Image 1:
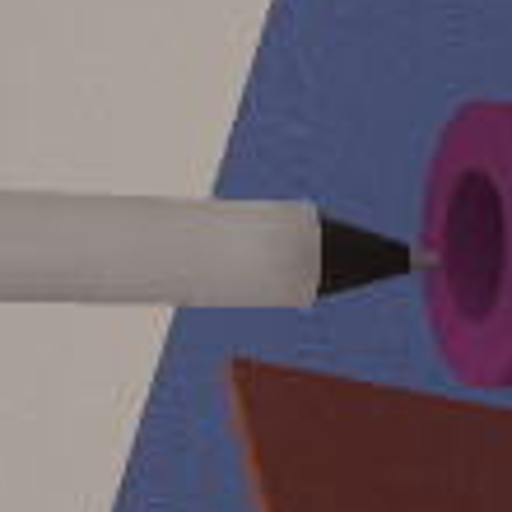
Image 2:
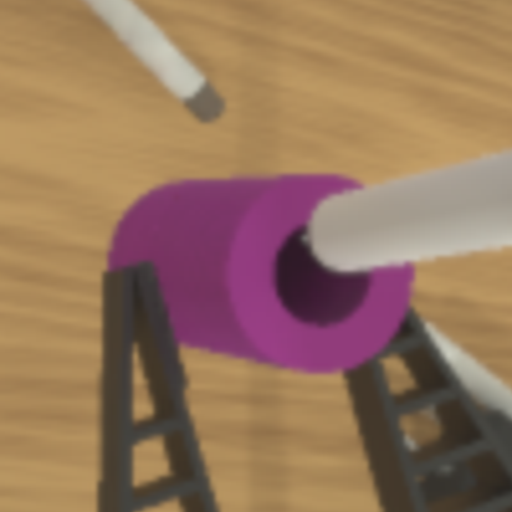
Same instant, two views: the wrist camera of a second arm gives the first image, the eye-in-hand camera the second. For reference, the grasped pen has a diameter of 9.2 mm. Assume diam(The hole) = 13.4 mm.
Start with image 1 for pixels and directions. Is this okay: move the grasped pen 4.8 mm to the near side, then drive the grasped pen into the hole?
No. Swing the grasped pen's back end 2° toward the bottom of the picture and 5° to the near side, pivoting on its leading end. Then make that move, and slide it straight in.
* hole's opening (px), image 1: (473,244)
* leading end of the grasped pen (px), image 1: (437,259)
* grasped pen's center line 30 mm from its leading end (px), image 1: (90,248)
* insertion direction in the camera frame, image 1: [0.89, 0.00, 0.45]
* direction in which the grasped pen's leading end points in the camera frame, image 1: [0.93, 0.03, 0.37]
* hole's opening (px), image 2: (322,273)
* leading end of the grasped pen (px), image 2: (307,240)
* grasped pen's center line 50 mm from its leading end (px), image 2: (495,201)
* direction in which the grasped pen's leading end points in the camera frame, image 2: [-0.40, 0.14, 0.90]
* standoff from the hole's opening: 1.5 mm
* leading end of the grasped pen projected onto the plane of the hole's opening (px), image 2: (303,240)
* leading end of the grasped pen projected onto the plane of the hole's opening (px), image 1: (452,259)
